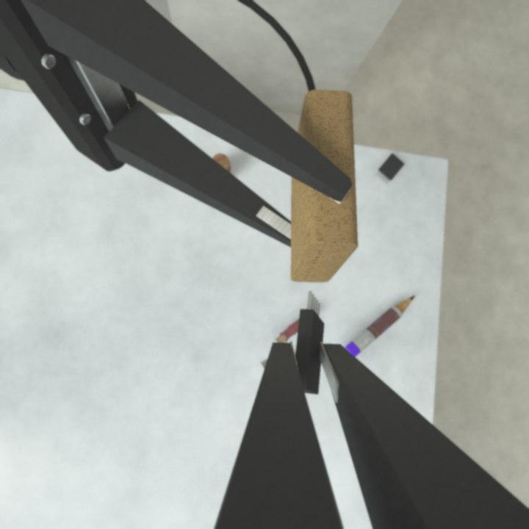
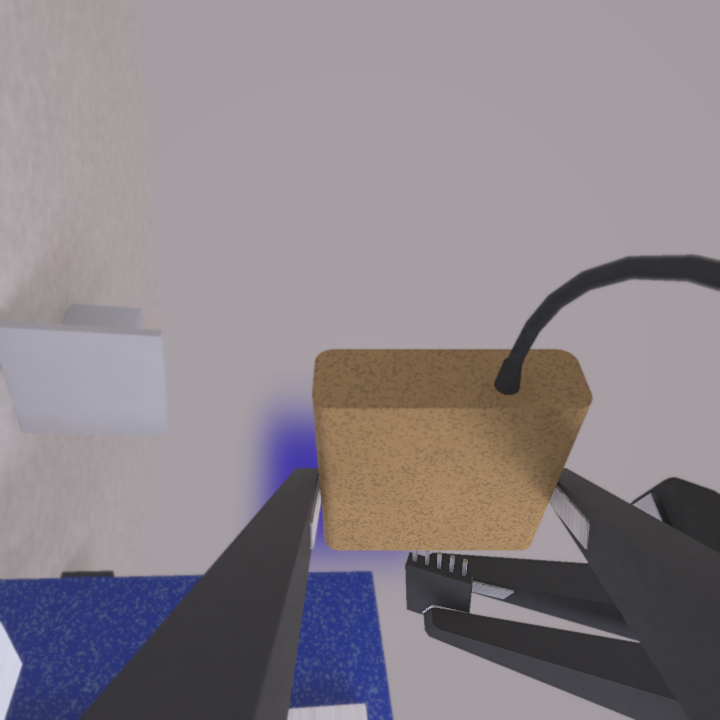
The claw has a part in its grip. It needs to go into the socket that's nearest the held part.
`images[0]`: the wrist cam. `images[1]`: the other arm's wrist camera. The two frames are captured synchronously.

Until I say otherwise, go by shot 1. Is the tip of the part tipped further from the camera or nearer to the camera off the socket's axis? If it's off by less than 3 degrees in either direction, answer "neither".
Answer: further
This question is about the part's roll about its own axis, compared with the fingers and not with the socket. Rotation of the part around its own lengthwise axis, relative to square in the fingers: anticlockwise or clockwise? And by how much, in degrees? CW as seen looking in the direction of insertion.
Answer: anticlockwise, 20 degrees
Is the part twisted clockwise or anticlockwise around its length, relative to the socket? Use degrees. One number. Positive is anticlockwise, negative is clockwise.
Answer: 21
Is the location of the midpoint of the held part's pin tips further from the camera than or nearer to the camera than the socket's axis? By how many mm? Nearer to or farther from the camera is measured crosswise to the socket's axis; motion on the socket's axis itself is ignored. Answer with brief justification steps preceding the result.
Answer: Shot 1: tip at (314, 297), socket at (317, 257)
Shot 2: tip at (439, 553), socket at (468, 529)
Let g be the gap along the axis, d the offset away from shot 1's camera, and s the offset to the right in shot 1
s ≈ -1.2 mm
In shot 1 it looks 13.5 mm out along the axis: 0.96 g + 0.28 d = 13.5
In shot 2 it looks -5.8 mm across the axis (right is positive): -0.98 d - 0.2 s = -5.8
Solving: g = 12.3 mm, d = 6.2 mm
So: further, 6.2 mm
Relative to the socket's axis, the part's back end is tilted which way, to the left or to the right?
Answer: left
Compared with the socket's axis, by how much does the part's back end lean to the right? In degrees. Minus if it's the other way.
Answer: -6
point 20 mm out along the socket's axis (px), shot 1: (318, 317)
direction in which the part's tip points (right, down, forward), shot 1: [0.13, -0.93, 0.33]
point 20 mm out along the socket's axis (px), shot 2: (459, 565)
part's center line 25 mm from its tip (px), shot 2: (438, 602)
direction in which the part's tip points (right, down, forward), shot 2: [-0.07, -0.79, -0.60]
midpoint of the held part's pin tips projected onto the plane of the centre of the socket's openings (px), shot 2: (444, 530)
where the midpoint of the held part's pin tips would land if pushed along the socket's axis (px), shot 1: (314, 262)
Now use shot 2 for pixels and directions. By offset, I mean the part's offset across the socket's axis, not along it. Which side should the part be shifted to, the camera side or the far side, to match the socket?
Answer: The far side, 2.2 mm.
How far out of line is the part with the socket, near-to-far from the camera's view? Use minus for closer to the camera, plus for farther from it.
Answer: -2.2 mm
